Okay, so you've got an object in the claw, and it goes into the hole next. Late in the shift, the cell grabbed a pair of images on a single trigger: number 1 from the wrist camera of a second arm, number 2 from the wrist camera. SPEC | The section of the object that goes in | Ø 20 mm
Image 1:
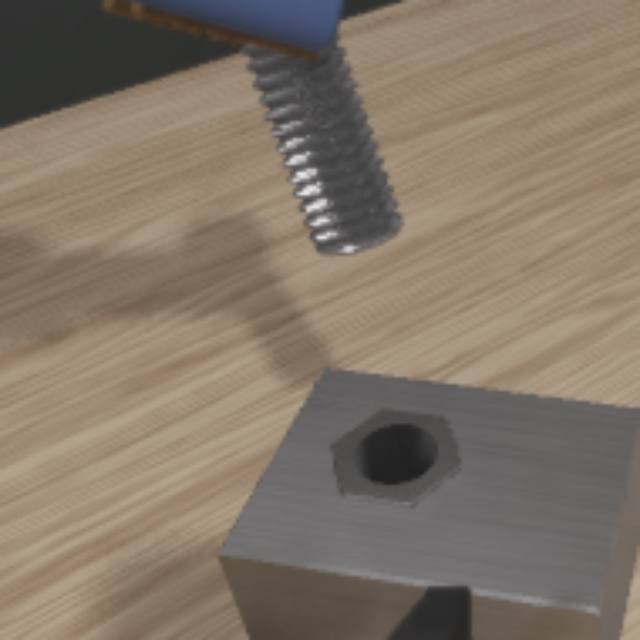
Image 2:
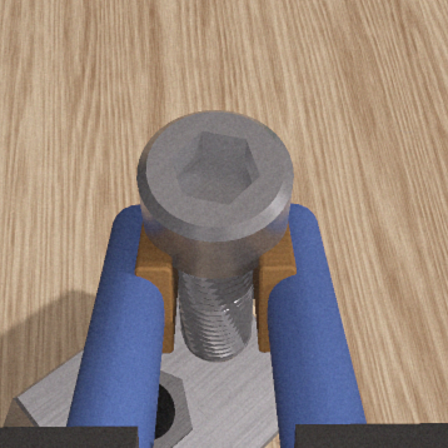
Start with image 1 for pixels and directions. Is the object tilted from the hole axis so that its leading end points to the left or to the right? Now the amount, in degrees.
right, 9°
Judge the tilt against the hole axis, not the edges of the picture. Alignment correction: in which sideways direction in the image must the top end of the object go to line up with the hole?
Right
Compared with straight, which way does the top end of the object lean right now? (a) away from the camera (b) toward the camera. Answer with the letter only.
a
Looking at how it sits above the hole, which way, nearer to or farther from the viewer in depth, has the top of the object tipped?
Away from the viewer
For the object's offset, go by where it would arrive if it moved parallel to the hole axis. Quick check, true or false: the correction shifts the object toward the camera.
False
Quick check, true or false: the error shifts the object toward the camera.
True
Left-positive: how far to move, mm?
0.9 mm
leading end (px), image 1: [360, 238]
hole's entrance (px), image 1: [396, 453]
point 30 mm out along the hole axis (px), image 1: [379, 366]
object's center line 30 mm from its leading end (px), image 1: [310, 99]
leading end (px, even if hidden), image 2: [216, 330]
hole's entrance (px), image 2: [145, 409]
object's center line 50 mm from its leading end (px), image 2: [215, 246]
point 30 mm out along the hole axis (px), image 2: [168, 377]
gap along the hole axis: 68.6 mm
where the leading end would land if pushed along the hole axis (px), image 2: [154, 410]
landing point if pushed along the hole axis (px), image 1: [401, 461]
